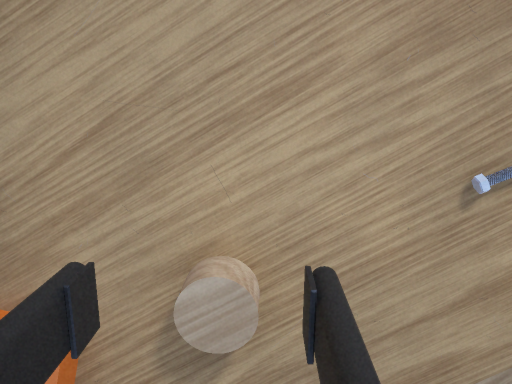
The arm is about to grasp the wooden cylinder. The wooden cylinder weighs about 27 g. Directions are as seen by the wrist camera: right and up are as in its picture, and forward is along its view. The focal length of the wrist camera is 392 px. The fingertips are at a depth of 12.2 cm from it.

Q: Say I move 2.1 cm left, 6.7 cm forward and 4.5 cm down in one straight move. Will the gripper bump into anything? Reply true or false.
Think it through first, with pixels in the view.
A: Path of the gripper's tip: (200, 296) to (176, 353)
Height above the table: 10.4 cm to 5.0 cm
Nothing is in the way.
Answer: false
